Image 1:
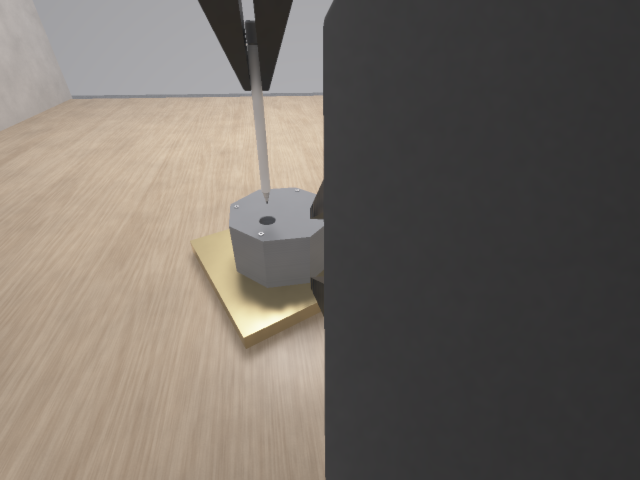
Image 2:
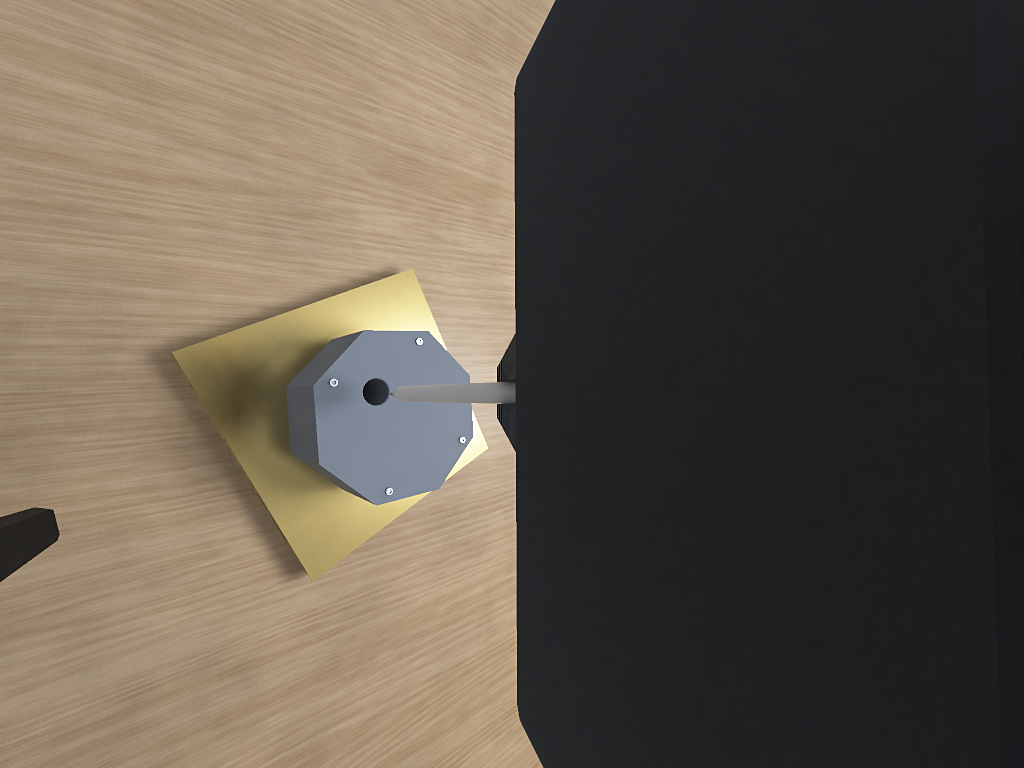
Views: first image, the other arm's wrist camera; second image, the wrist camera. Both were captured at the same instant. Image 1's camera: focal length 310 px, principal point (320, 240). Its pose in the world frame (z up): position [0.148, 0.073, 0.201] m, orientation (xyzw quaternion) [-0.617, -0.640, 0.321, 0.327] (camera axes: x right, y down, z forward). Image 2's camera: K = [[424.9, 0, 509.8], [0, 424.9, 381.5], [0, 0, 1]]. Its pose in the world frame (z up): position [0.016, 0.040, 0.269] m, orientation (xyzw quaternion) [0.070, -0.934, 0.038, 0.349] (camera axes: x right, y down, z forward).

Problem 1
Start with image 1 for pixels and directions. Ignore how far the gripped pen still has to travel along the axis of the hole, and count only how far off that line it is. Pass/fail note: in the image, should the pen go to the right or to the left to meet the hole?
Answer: To the left
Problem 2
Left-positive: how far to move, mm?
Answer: 1 mm
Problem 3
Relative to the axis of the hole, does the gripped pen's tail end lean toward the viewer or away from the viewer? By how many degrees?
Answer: 0°
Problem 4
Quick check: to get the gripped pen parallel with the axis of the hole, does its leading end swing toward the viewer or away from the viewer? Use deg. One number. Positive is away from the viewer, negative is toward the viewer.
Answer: 0
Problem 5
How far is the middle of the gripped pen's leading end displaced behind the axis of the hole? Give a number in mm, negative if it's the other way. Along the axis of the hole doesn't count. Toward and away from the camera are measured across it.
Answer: 0
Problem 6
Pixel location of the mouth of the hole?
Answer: (267, 220)
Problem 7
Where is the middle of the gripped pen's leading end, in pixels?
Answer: (267, 203)
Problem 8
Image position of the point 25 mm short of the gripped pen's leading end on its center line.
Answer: (264, 175)
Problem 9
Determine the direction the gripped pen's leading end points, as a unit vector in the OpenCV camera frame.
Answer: [-0.02, 0.82, 0.58]
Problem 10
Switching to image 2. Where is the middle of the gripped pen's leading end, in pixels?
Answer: (390, 393)
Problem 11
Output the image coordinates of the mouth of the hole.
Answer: (376, 391)
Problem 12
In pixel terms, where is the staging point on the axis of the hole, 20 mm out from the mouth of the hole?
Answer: (394, 391)
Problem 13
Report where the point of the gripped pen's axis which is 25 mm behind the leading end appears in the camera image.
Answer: (416, 393)
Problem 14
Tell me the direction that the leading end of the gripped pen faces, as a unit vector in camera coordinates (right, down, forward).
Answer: [-0.66, 0.03, 0.75]
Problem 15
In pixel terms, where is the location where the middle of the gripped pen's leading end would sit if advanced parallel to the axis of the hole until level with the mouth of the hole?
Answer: (377, 393)
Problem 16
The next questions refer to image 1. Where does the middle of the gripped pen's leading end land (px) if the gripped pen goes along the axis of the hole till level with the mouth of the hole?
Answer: (268, 219)
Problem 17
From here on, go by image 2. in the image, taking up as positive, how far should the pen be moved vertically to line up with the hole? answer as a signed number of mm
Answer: +1 mm
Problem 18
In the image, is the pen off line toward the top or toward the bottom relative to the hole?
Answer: Toward the bottom
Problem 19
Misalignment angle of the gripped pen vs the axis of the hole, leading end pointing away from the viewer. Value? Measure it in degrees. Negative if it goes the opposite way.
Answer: 0
